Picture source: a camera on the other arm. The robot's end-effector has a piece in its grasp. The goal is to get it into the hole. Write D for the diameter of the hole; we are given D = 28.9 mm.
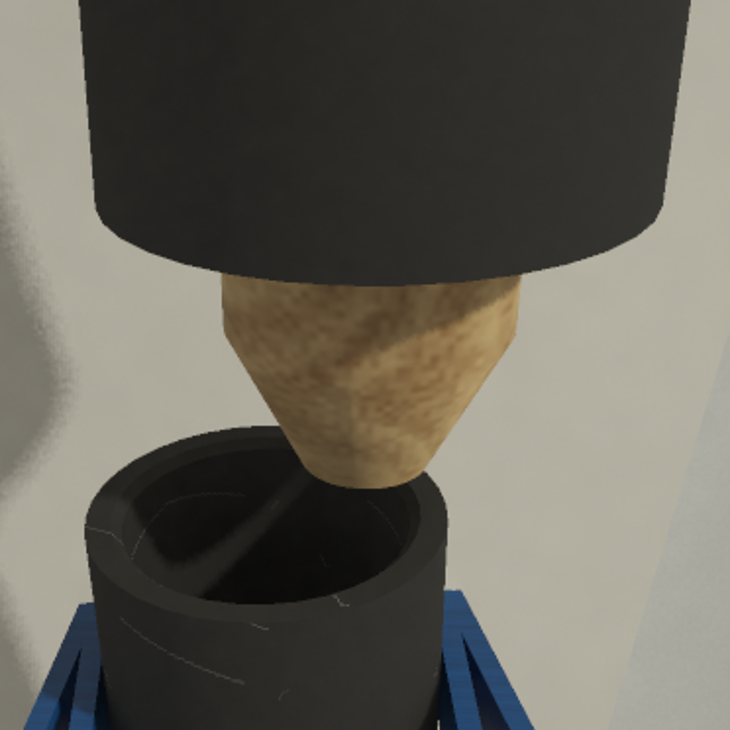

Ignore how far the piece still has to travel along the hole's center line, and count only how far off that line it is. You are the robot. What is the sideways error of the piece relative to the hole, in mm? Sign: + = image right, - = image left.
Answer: +10.0 mm
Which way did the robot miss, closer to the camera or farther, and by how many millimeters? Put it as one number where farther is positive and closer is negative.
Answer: +2.5 mm
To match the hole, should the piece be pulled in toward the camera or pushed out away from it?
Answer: Pulled in
